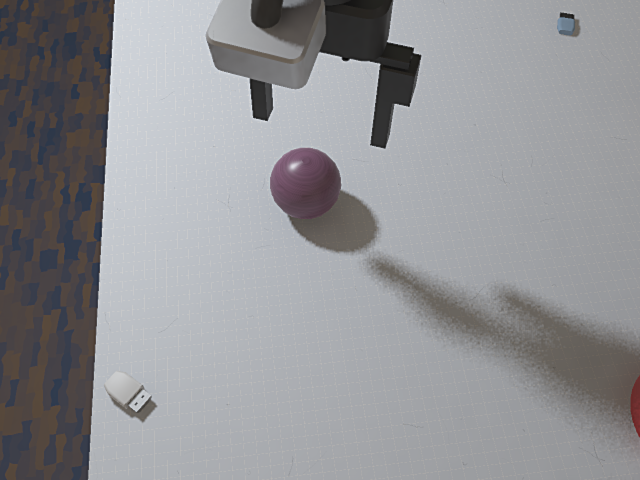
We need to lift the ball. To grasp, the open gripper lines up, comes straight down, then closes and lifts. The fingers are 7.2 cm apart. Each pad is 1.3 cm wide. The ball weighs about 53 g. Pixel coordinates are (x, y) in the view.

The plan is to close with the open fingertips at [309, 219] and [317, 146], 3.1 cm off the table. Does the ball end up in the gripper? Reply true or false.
true
